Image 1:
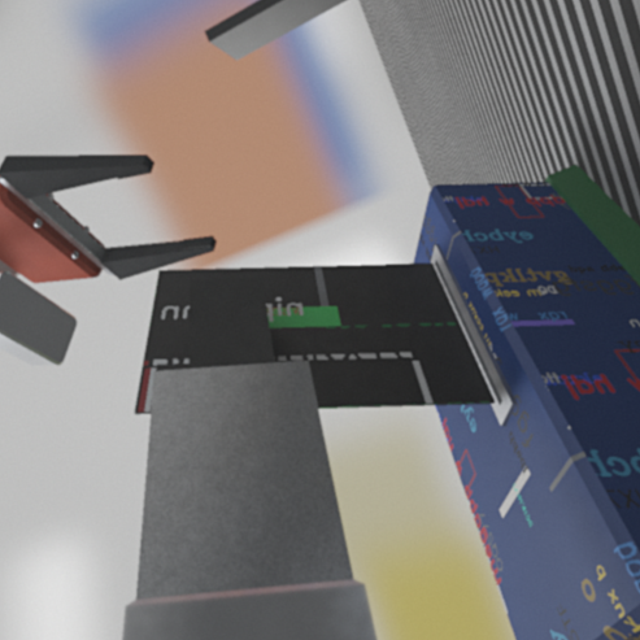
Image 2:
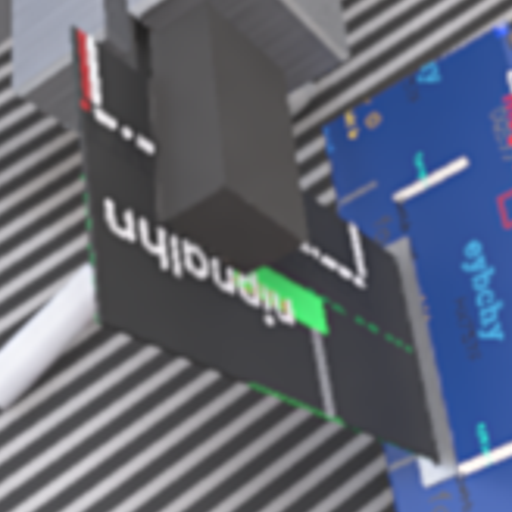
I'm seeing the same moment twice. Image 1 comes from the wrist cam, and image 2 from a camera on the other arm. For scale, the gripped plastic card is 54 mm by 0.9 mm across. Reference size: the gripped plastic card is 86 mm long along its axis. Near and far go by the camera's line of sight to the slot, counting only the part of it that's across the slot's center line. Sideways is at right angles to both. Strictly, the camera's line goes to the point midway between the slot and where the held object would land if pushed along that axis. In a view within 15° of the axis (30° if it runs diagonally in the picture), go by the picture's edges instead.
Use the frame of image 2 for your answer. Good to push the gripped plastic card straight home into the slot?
Yes. It's lined up and straight, so push it straight in.
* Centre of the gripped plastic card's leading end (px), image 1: (459, 323)
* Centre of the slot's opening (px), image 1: (463, 322)
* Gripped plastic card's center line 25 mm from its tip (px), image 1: (369, 326)
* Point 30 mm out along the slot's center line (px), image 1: (355, 325)
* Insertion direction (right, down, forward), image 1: [1.00, -0.03, 0.01]
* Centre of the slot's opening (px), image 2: (414, 357)
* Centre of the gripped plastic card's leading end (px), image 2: (413, 354)
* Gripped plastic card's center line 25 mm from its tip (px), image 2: (344, 315)
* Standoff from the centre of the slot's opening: 1.0 mm
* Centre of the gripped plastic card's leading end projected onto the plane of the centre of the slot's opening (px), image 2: (416, 356)
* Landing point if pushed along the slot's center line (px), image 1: (463, 323)
